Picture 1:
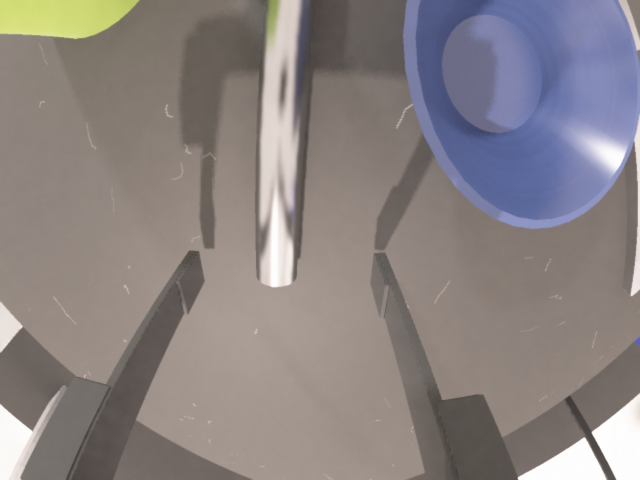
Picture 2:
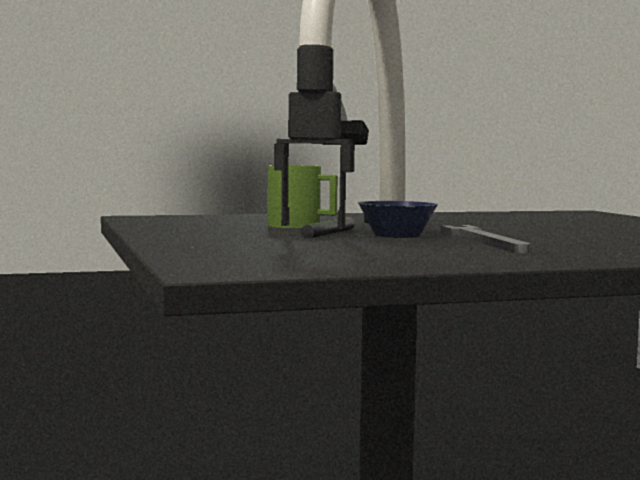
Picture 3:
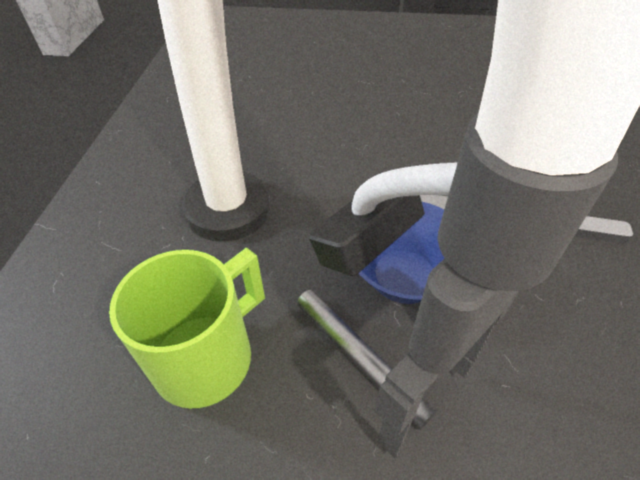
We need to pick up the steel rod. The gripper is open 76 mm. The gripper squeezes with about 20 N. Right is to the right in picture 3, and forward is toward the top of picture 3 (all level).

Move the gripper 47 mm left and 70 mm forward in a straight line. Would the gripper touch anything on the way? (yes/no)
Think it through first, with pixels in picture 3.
Path of the gripper's tip: (424, 405) to (355, 321)
Height above the table: 15 mm to 15 mm
After 44 mm, a finger hits the bowl at (418, 298).
Answer: yes
